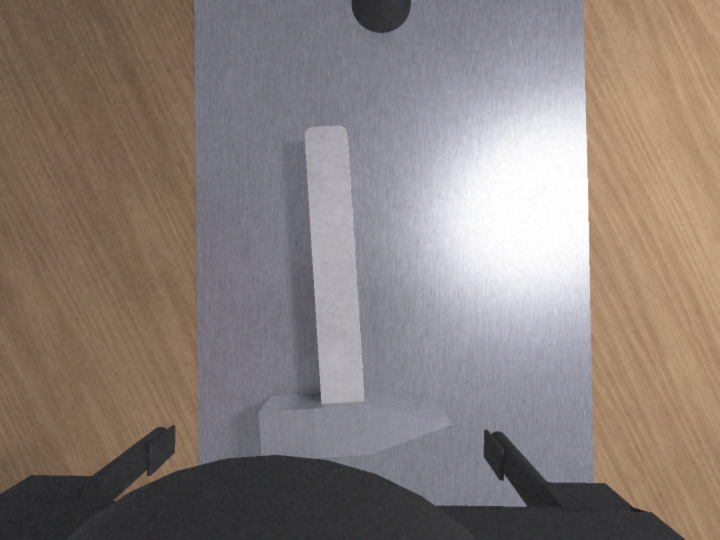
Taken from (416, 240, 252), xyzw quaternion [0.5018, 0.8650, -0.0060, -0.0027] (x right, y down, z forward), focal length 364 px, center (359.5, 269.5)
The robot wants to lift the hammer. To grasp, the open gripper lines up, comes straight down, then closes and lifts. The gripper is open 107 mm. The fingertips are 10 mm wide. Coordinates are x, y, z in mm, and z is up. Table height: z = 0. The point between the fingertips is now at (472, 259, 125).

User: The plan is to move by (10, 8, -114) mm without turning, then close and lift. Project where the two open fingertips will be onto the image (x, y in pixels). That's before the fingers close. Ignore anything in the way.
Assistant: (267, 379) and (428, 382)

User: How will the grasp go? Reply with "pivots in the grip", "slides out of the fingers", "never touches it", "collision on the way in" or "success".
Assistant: success

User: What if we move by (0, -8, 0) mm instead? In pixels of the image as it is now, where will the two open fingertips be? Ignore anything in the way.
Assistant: (155, 427) and (463, 431)

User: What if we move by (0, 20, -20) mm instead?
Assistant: (244, 441) and (510, 444)
